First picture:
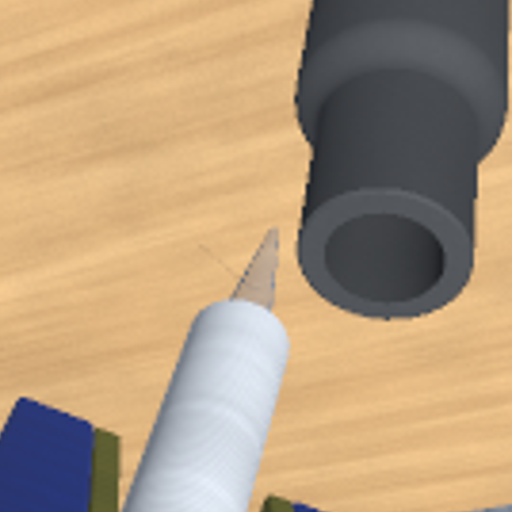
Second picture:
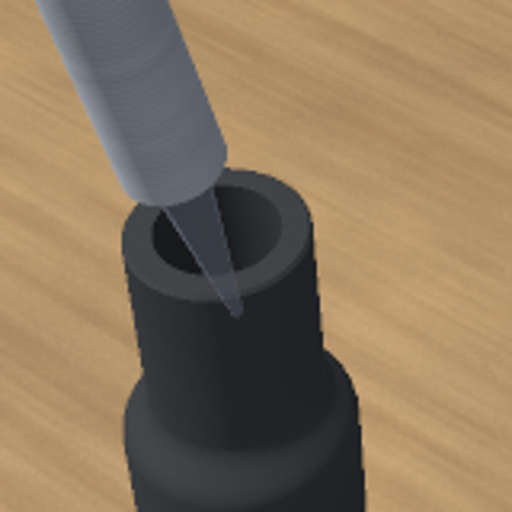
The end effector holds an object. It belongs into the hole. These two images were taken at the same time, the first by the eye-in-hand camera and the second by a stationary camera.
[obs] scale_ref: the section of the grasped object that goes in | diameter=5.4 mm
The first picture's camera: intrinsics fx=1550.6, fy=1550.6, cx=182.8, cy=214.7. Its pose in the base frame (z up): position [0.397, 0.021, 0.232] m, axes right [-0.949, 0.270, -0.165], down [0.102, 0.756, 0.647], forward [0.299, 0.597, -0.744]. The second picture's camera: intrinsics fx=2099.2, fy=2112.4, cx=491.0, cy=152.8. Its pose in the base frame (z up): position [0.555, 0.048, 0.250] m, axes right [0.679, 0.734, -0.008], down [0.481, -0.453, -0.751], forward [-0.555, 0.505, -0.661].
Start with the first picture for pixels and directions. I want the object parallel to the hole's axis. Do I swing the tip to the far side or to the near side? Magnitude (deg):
Near side, 11°

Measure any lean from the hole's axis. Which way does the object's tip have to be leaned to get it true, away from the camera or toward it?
Toward

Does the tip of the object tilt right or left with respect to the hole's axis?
Right

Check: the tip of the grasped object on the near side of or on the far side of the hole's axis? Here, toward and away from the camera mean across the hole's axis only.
Near side

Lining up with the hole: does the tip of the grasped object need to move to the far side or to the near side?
Far side
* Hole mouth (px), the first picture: [384, 259]
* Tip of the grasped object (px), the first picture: [274, 231]
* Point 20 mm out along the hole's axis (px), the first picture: [369, 397]
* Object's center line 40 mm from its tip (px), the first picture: [200, 463]
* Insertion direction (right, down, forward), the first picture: [0.17, -0.65, 0.74]
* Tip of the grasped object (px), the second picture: [237, 313]
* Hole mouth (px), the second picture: [216, 229]
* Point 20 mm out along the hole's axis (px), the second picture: [196, 69]
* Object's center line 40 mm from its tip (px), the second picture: [108, 12]
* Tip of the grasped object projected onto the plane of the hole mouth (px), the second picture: [237, 315]
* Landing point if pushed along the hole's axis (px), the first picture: [274, 229]
